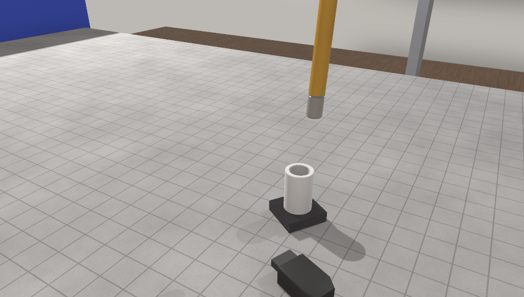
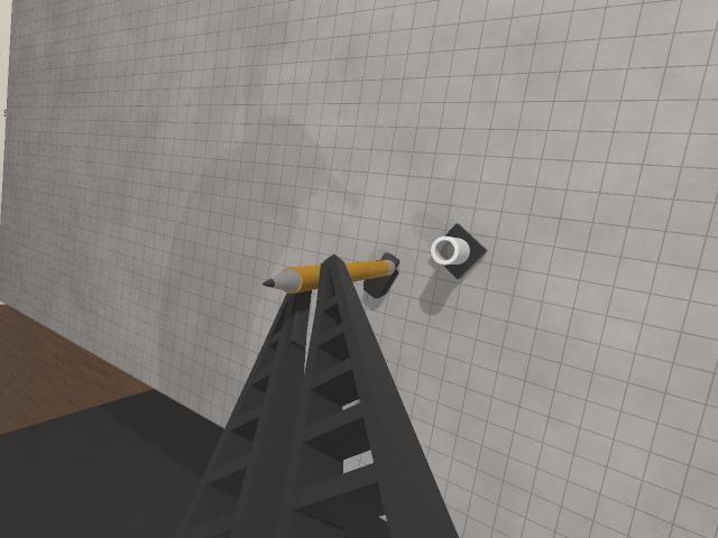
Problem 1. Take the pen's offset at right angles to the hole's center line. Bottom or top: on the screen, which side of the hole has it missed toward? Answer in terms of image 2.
bottom

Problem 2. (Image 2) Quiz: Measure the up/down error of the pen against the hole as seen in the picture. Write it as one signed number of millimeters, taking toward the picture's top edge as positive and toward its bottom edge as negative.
-10.6 mm

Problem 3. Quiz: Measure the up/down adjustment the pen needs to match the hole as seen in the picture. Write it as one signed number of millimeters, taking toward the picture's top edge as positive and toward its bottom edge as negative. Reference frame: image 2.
+10.6 mm

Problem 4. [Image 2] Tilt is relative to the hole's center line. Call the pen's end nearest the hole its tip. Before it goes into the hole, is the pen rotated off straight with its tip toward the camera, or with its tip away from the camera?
It's rotated with its tip away from the camera.

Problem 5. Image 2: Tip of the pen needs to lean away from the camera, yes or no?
No

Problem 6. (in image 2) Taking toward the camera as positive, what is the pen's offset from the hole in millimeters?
-18.5 mm

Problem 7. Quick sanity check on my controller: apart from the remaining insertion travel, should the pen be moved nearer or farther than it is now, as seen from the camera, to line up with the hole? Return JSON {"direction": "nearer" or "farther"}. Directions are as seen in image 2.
{"direction": "nearer"}
